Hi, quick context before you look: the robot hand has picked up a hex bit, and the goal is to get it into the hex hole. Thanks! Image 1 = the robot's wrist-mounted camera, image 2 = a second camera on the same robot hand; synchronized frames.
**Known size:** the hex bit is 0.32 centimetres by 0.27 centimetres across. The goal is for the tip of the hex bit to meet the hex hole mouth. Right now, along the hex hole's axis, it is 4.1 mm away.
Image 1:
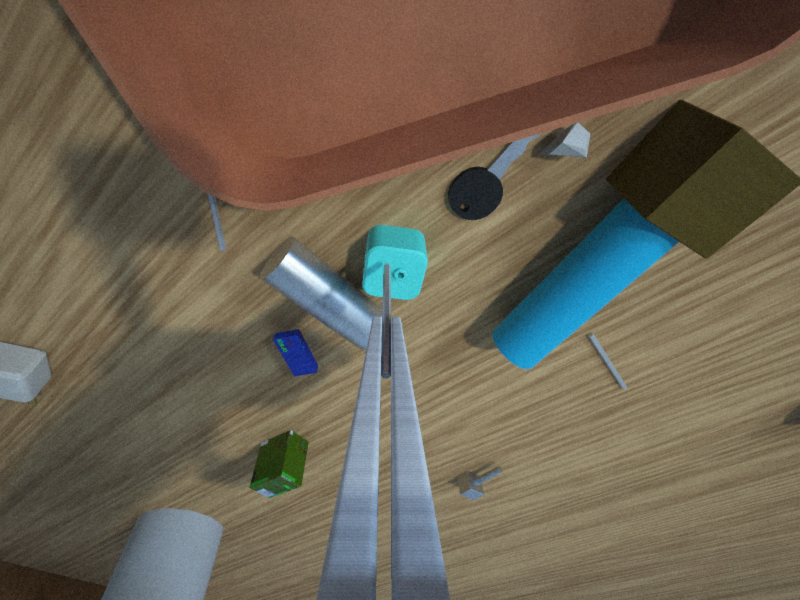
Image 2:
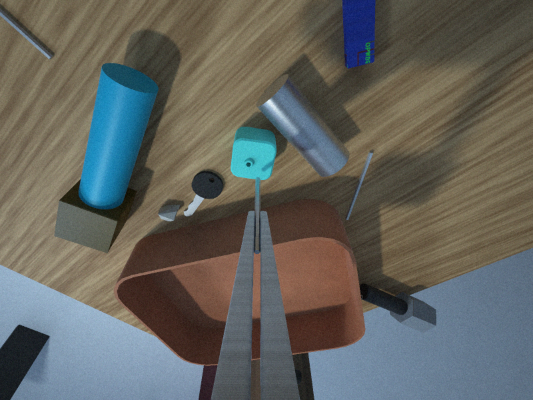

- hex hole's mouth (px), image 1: (400, 275)
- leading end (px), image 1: (387, 266)
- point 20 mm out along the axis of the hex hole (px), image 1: (401, 304)
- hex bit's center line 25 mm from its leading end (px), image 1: (386, 303)
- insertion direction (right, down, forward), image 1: [-0.01, -0.65, 0.76]
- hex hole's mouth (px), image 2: (248, 164)
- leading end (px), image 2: (257, 178)
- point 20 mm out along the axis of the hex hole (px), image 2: (247, 182)
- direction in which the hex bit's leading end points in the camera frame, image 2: [0.00, -0.63, 0.78]
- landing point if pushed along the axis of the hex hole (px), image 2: (258, 175)
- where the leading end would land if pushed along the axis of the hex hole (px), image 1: (387, 260)

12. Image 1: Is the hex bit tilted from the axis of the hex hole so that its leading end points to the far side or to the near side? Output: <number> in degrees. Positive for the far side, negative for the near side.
1.3

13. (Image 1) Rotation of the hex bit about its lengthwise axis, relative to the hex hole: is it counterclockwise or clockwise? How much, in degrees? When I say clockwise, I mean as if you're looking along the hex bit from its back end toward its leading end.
Hard to tell from this view: somewhere between 13.0 degrees clockwise and 27.0 degrees counterclockwise. I'd look again from closer, or from another side.

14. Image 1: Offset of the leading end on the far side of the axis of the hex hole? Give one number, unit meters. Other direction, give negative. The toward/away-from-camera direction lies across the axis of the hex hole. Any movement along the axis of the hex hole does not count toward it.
-0.008

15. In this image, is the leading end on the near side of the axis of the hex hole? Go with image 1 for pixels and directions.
yes

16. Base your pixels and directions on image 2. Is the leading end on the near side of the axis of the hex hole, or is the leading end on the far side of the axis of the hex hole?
far side

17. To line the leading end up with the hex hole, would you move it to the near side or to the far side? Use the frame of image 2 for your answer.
near side
